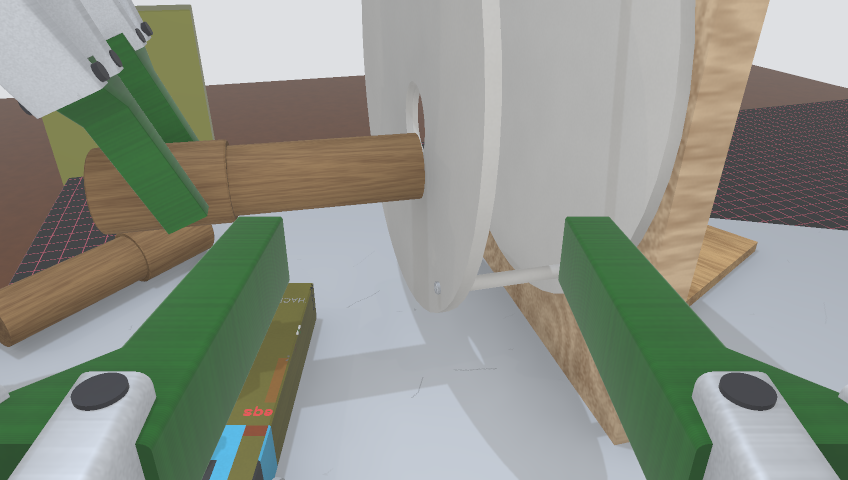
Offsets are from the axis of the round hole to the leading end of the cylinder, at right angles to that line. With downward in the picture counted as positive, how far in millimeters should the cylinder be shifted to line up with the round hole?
-15.1 mm
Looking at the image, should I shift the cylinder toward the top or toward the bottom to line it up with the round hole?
Shift it toward the top of the image.
